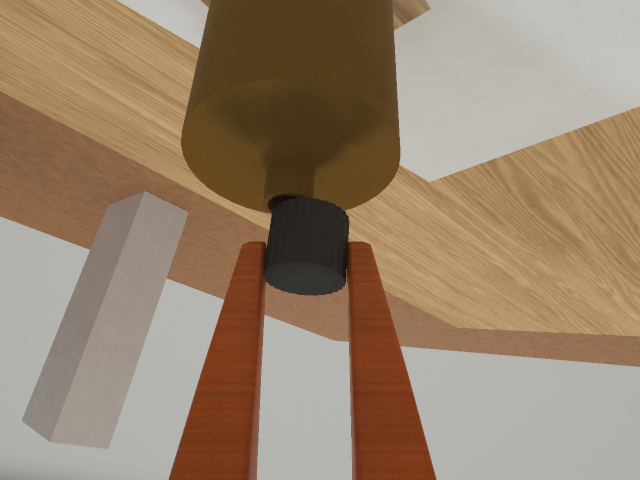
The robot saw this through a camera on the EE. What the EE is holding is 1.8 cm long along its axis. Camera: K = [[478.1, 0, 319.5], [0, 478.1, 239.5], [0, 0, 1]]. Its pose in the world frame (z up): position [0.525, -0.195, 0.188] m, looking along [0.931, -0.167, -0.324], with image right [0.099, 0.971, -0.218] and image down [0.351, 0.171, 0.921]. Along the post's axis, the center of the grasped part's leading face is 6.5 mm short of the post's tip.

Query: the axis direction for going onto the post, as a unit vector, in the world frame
[0.13, -0.19, -0.97]

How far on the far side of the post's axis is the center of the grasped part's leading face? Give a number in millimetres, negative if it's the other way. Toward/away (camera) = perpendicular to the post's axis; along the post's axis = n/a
-5

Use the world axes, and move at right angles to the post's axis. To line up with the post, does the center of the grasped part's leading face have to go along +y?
no

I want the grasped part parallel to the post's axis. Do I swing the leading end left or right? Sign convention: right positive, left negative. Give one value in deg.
-3

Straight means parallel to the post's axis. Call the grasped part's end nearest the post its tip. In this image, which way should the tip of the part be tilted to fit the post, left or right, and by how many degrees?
Left, 3 degrees

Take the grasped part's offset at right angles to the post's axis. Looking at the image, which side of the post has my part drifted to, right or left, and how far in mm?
Right, 6 mm

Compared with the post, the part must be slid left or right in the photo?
Left

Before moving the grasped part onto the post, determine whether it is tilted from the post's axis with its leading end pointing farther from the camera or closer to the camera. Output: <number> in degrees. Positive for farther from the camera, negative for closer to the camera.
0

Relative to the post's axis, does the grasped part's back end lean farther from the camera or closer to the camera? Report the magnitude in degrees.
0 deg
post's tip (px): x=287, y=206
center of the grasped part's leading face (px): x=310, y=219
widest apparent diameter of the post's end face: 50 px
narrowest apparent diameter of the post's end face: 26 px
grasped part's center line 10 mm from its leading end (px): x=307, y=252
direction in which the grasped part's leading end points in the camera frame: [0.08, -0.88, 0.47]
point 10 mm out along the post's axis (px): x=285, y=237
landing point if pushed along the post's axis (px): x=311, y=198
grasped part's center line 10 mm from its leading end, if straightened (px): x=308, y=252
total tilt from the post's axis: 3 deg
